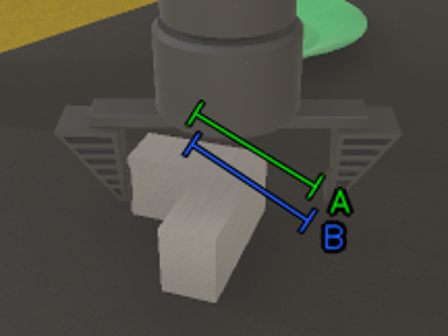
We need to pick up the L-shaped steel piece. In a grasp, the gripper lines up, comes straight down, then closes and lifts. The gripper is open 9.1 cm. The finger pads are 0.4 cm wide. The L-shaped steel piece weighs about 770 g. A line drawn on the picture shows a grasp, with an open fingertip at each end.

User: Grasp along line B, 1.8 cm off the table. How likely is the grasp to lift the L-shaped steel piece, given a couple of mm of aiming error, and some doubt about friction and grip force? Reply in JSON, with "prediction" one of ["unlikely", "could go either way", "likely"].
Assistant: {"prediction": "unlikely"}
